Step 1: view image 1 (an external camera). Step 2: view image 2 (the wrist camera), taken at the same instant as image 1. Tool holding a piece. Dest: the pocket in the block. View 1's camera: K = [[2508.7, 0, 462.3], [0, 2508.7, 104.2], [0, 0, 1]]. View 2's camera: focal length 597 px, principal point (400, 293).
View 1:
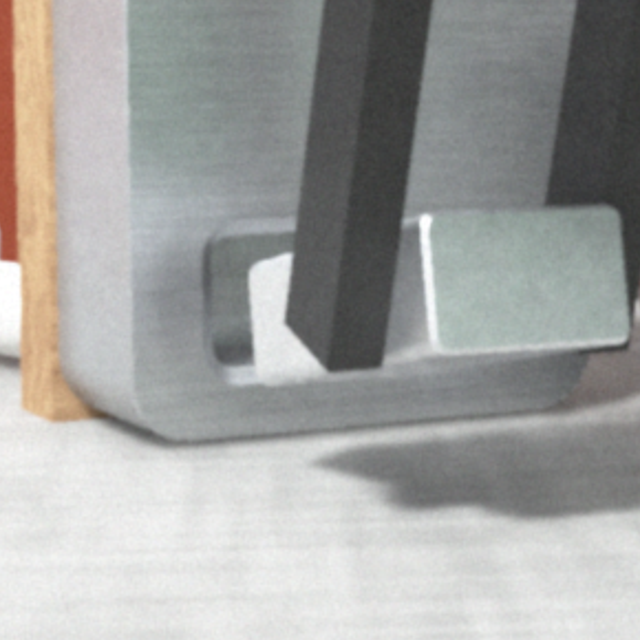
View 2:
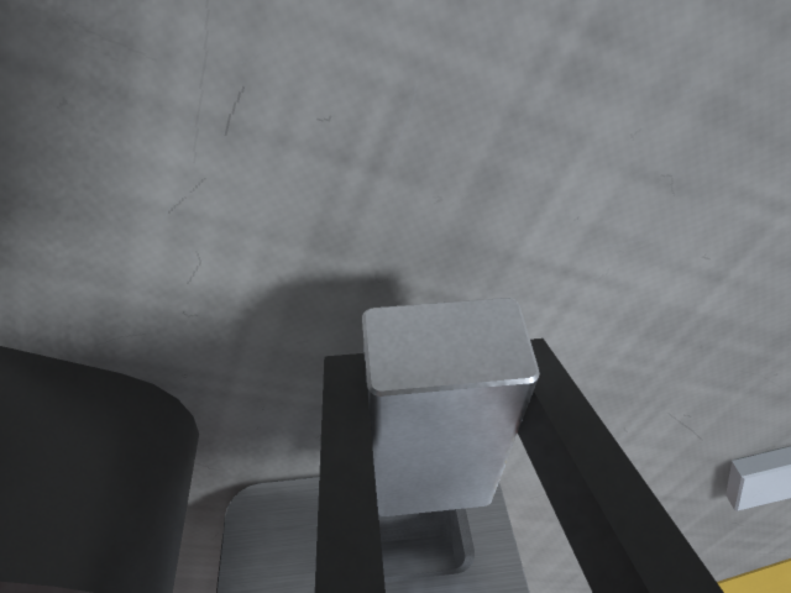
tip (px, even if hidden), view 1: (341, 319)
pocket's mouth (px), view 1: (310, 297)
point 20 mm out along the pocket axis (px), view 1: (374, 313)
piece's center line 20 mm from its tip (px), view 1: (410, 304)
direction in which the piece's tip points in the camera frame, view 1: [-0.44, 0.16, 0.88]
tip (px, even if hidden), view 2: (430, 476)
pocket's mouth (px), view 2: (405, 532)
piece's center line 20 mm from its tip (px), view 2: (435, 433)
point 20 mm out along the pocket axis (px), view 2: (404, 485)
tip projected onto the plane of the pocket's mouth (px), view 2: (428, 529)
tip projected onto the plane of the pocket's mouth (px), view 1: (272, 302)
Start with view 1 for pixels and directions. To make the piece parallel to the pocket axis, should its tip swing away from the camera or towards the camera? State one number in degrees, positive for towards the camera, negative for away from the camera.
3
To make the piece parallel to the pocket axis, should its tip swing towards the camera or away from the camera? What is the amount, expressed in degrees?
3° towards
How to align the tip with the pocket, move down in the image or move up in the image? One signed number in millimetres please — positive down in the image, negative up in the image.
-2
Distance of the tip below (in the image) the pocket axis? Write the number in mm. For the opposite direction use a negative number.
2
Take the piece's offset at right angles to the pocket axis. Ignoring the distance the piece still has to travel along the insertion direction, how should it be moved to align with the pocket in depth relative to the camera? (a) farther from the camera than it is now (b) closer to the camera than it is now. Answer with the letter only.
a
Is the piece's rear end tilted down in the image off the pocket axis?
no
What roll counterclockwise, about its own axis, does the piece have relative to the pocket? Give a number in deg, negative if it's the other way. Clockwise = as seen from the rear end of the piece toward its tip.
-1
